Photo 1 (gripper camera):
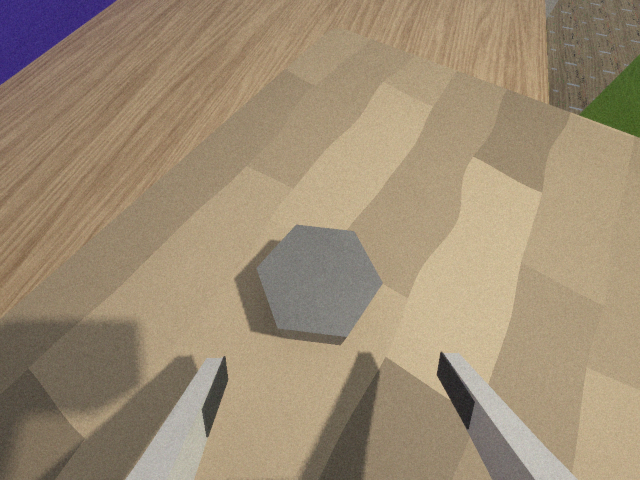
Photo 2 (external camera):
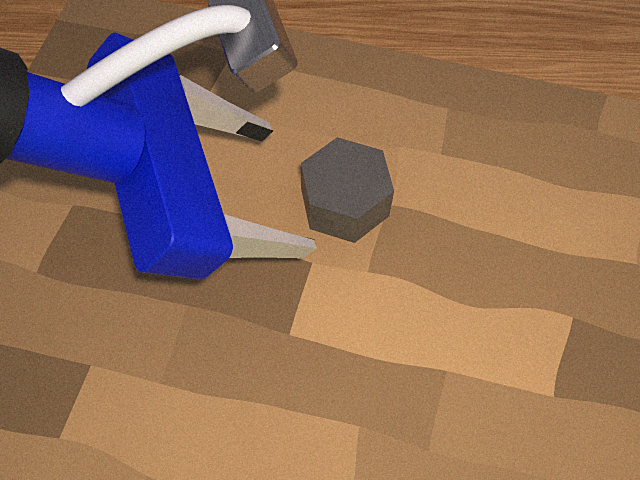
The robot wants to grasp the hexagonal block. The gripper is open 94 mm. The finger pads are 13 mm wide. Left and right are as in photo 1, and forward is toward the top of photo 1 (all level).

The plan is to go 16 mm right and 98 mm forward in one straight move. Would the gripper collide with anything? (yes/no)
no
